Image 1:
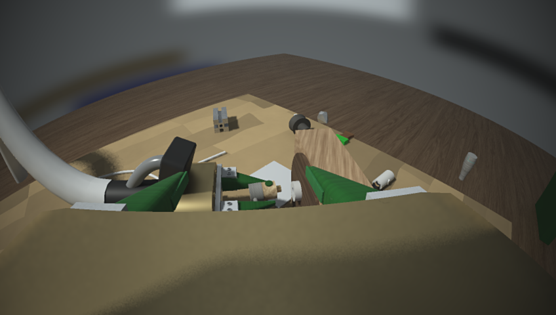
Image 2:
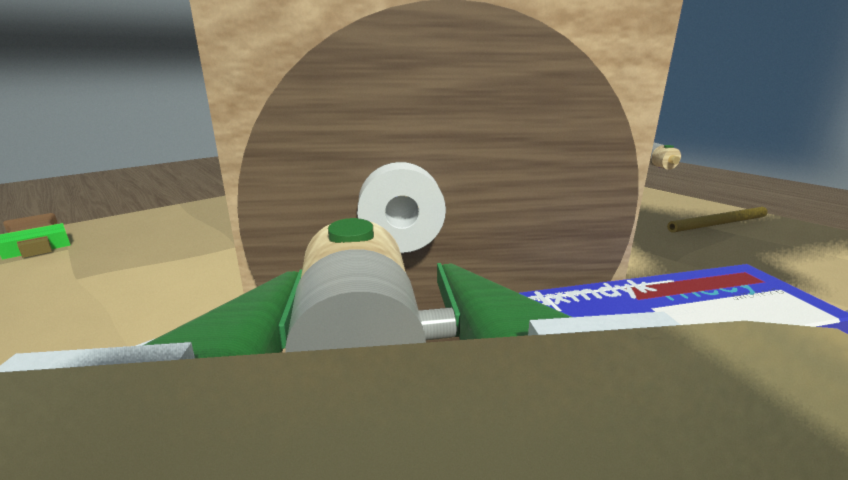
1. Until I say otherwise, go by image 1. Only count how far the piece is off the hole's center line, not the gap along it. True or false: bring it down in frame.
True
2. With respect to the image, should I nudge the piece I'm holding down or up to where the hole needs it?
down
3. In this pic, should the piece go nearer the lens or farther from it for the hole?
Nearer
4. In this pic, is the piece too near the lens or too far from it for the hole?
Too far
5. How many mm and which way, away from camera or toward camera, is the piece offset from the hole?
11.5 mm away from the camera.
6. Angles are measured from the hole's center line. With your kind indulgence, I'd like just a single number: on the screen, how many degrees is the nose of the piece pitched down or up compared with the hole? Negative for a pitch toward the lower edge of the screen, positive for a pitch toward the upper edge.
+4°
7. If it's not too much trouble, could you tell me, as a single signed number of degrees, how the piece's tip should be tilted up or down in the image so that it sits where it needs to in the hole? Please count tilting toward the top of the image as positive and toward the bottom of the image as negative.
-4°
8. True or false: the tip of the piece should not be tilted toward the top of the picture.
True
